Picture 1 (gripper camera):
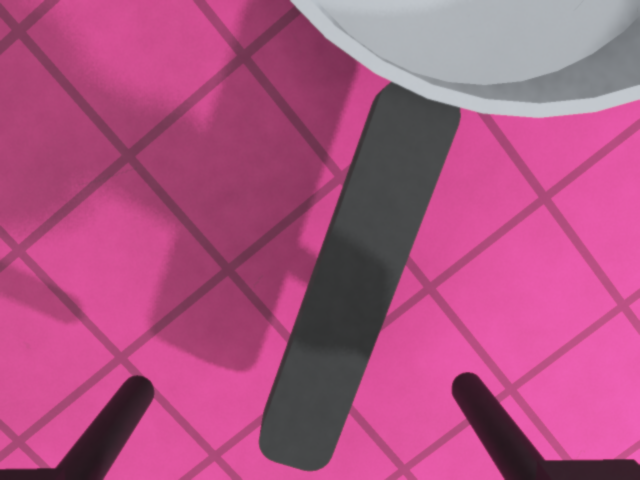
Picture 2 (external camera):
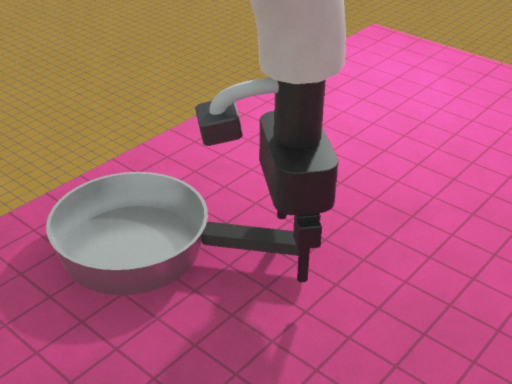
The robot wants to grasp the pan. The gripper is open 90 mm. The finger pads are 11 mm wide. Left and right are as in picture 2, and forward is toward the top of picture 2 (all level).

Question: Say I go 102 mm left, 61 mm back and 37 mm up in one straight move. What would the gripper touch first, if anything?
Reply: Nothing
